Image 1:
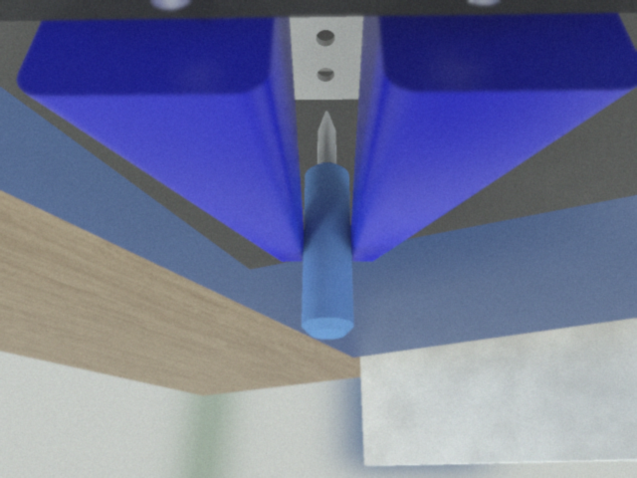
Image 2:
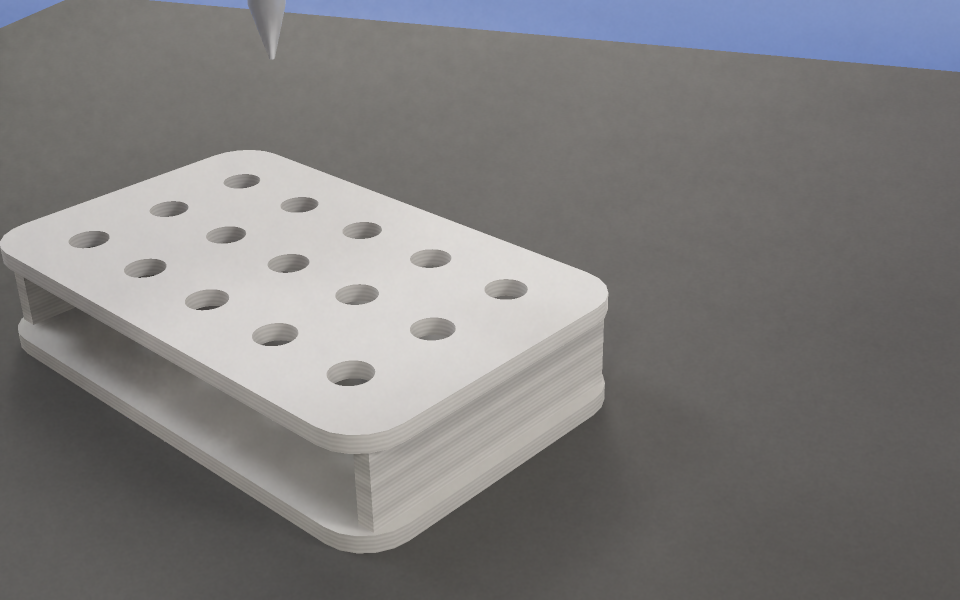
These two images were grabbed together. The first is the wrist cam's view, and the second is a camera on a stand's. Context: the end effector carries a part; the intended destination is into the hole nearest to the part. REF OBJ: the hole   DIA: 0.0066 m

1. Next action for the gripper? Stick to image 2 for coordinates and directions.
Shift the part 0.7 mm towards the camera. Then guide it straight in.
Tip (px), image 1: (326, 111)
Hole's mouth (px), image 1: (325, 38)
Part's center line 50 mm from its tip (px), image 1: (327, 255)
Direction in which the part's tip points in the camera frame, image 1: [0.01, -0.88, 0.48]
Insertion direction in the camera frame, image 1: [0.01, -0.88, 0.48]
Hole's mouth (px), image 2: (288, 263)
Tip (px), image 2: (272, 58)
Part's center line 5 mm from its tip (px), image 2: (268, 25)
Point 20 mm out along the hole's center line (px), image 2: (277, 145)
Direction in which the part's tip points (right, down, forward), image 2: [0.02, 0.88, 0.47]
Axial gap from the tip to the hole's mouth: 33.3 mm
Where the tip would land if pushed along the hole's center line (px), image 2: (291, 260)
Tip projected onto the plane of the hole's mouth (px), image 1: (326, 40)
